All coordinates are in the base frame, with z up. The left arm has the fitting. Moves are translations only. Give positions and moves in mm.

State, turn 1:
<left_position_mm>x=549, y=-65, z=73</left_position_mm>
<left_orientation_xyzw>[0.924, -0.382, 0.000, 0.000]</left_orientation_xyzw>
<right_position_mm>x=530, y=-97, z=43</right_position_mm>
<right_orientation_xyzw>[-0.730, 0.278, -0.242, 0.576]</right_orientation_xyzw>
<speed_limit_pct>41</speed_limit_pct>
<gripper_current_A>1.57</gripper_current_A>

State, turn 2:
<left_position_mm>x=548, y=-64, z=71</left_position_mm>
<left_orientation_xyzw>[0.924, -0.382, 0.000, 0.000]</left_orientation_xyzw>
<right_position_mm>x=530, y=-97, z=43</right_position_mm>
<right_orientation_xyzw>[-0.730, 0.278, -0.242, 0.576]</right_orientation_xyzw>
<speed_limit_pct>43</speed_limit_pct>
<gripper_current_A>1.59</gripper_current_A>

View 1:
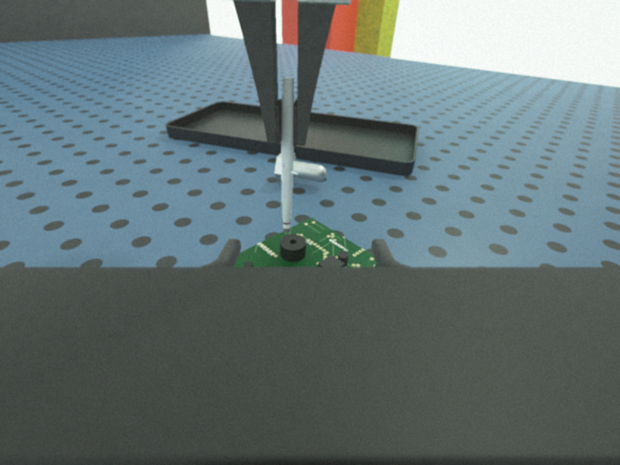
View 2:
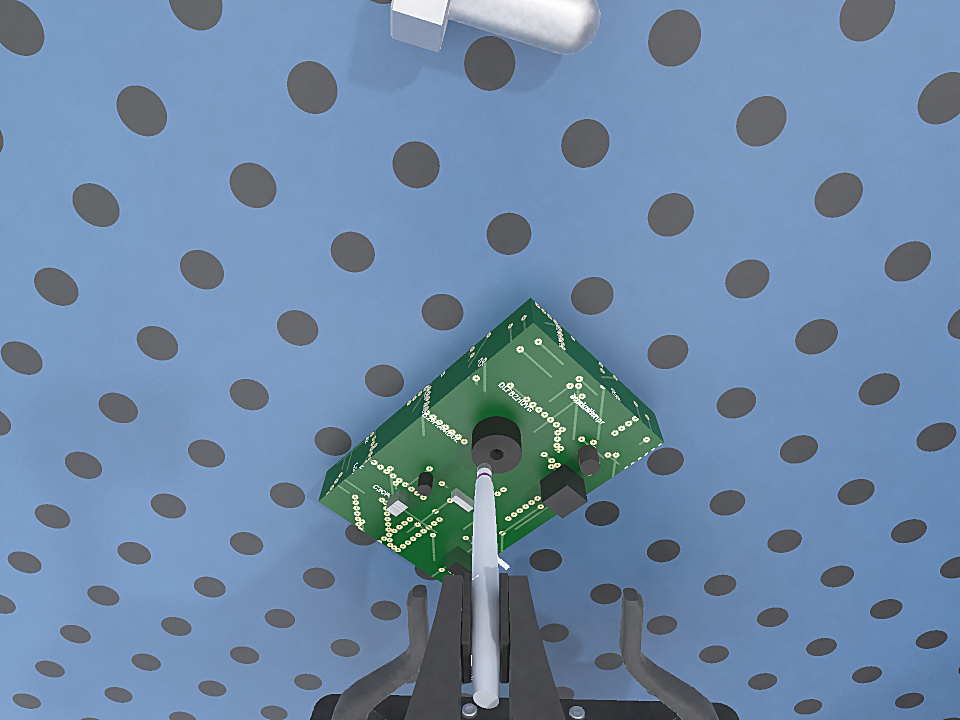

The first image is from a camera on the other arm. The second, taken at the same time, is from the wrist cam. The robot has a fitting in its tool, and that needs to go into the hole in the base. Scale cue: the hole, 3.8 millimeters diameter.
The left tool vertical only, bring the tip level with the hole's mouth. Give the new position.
x=548, y=-64, z=65
